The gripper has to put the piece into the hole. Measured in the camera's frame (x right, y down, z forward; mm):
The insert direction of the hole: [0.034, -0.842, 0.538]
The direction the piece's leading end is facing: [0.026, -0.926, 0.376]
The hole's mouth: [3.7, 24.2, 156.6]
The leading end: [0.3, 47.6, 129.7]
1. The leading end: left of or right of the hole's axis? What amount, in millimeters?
left, 2.2 mm

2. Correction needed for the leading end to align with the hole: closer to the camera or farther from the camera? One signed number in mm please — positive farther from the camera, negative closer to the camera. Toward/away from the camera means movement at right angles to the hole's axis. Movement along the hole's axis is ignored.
10.0

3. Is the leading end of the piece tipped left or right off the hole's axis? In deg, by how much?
0°

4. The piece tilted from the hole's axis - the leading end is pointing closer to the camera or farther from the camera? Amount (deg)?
closer, 10°
